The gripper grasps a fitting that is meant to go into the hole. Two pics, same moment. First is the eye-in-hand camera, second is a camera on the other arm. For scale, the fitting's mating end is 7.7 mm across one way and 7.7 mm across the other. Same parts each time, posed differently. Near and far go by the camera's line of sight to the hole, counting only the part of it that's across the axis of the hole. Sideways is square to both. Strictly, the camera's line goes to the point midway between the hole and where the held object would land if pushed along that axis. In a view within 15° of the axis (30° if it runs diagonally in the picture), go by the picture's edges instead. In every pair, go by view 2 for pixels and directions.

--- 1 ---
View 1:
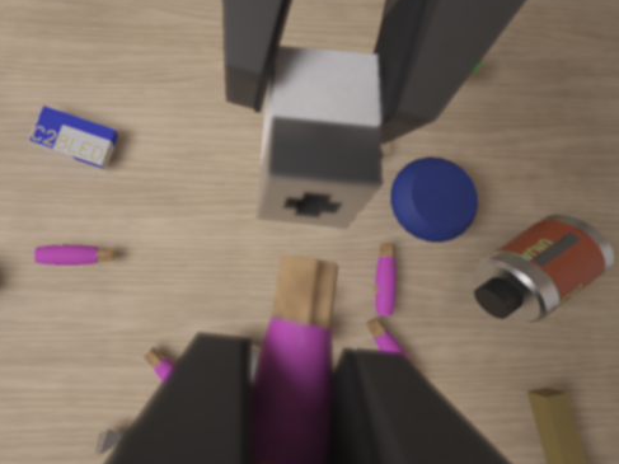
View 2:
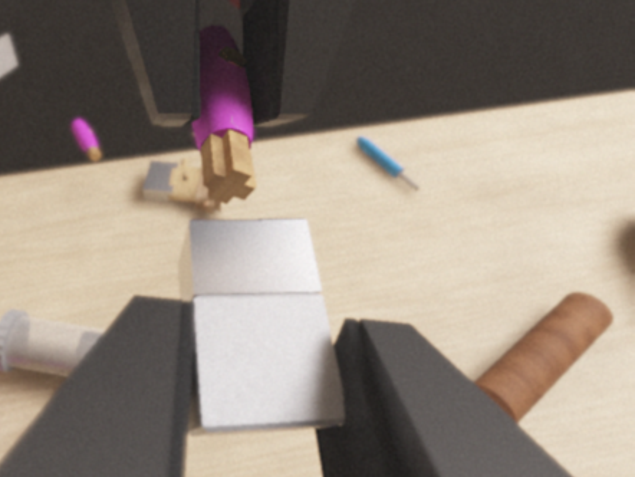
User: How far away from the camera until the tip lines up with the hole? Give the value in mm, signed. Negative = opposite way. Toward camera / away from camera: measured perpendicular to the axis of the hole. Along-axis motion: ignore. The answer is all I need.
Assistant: 0
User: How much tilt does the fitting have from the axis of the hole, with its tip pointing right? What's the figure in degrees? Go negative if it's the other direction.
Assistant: 0
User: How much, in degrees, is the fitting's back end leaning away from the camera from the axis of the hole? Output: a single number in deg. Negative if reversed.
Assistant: +14
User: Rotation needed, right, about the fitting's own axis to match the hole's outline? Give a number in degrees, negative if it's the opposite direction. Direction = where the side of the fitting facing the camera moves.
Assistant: -22
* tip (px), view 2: (230, 187)
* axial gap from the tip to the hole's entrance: 9 mm

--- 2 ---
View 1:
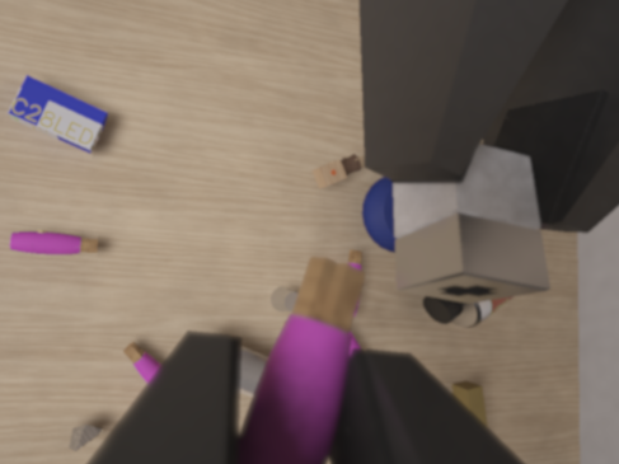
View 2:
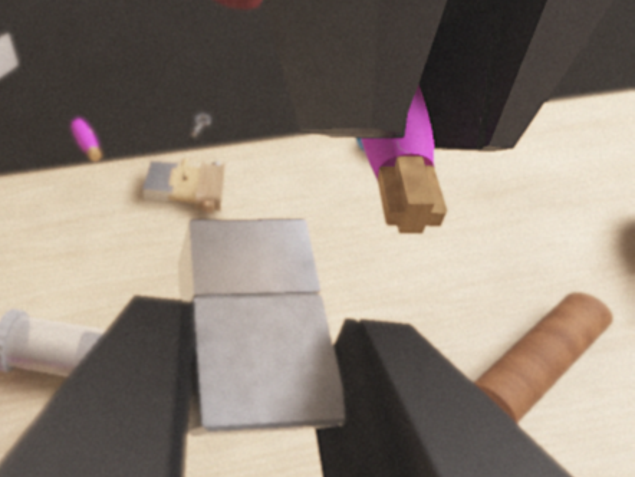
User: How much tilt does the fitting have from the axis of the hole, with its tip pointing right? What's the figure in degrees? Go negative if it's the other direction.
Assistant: -7
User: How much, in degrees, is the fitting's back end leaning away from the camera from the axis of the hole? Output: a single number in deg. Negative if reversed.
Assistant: +14
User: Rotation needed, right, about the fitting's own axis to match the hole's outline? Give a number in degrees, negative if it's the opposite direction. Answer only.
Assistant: +15
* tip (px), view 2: (416, 219)
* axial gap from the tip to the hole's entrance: 1 mm

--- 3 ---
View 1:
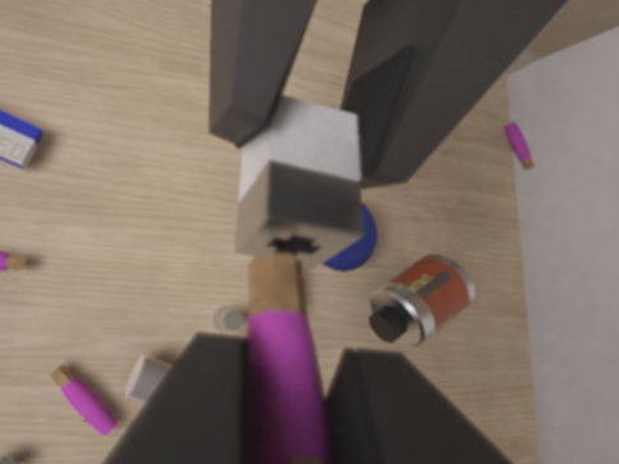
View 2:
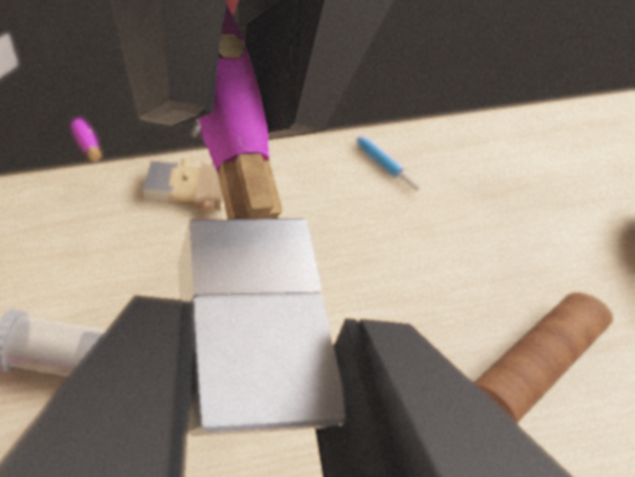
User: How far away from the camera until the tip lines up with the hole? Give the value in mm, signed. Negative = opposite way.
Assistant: -1
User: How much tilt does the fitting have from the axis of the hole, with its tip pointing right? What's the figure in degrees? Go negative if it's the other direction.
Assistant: +5
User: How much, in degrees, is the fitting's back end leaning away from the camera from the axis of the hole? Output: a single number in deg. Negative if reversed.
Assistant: -3
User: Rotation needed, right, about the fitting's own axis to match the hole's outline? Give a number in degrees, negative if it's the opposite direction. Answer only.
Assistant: -3
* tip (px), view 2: (255, 218)
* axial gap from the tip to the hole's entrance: 3 mm

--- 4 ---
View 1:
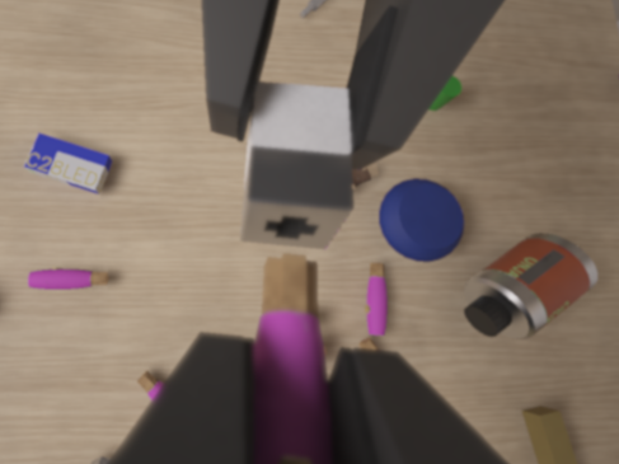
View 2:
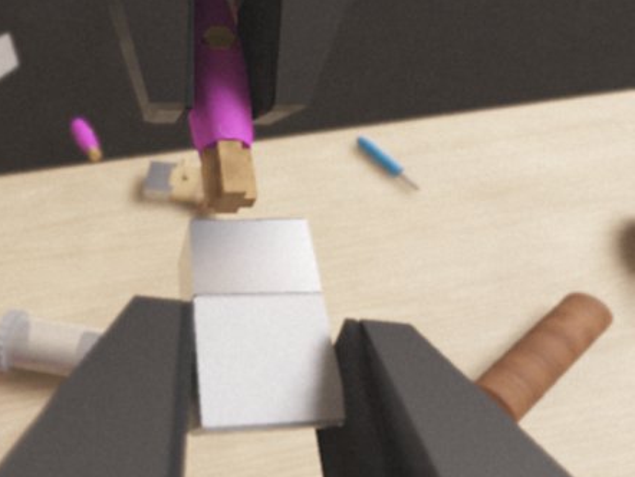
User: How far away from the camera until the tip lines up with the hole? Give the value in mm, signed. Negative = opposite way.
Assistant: 0
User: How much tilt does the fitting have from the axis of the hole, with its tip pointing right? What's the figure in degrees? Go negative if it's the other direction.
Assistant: 0
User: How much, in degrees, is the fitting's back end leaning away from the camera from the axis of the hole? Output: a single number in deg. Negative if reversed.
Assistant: 0
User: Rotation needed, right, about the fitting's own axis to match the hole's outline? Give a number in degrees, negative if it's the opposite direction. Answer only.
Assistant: 0
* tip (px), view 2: (231, 203)
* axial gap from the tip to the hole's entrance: 6 mm

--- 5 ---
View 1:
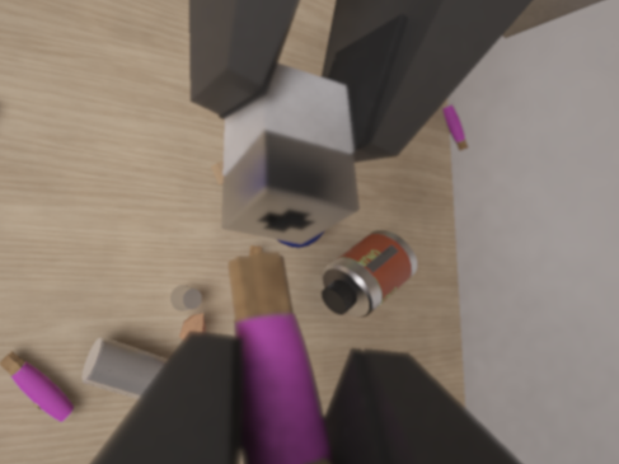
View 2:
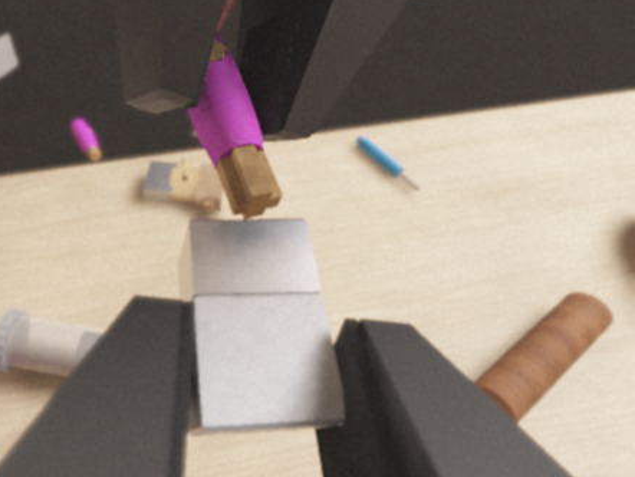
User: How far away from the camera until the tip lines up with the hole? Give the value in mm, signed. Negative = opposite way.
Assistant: -3
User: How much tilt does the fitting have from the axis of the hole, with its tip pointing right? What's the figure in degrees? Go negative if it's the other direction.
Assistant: +11
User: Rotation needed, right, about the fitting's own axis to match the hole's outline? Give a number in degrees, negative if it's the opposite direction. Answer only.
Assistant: +3
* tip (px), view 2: (258, 206)
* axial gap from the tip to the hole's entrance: 6 mm
